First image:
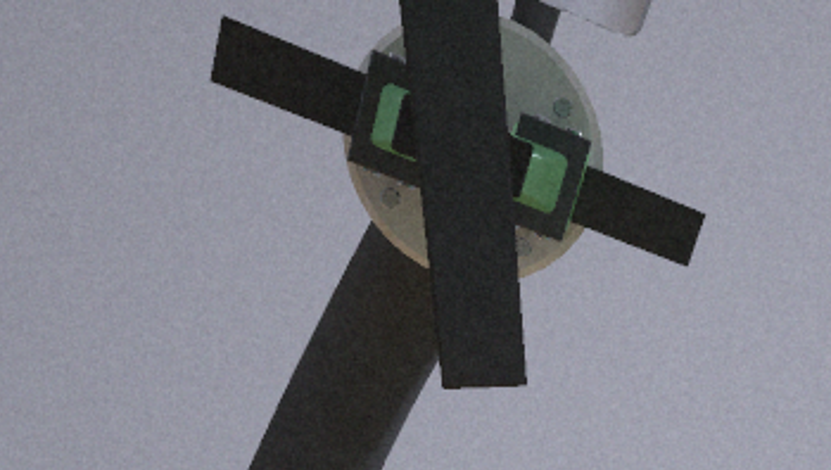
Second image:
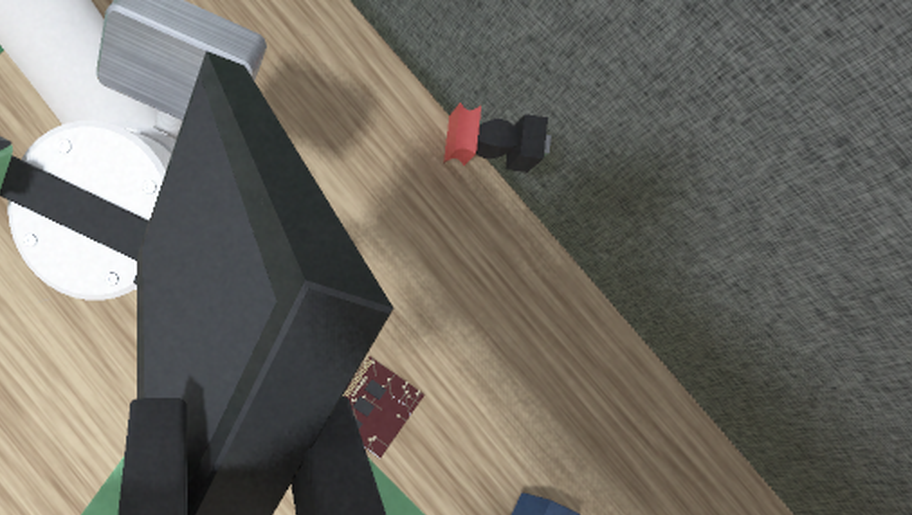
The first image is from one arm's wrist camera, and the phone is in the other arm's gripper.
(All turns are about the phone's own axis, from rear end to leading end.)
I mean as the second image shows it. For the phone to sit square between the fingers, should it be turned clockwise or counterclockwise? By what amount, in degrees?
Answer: Counterclockwise, 21°
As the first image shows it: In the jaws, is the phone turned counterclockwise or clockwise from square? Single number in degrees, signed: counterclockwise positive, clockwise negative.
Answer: 21
